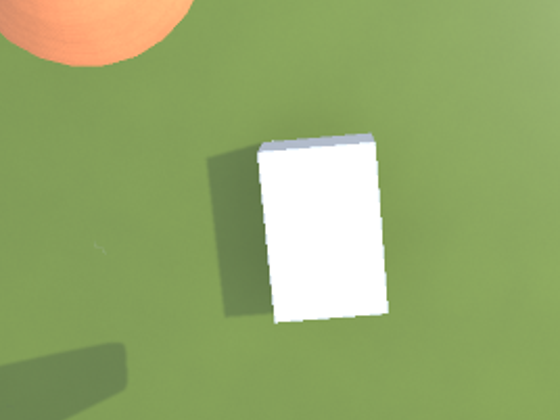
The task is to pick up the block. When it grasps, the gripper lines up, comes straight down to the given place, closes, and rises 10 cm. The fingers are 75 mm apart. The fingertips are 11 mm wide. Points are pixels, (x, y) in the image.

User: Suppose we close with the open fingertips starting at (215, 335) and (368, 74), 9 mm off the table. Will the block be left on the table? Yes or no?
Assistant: Yes
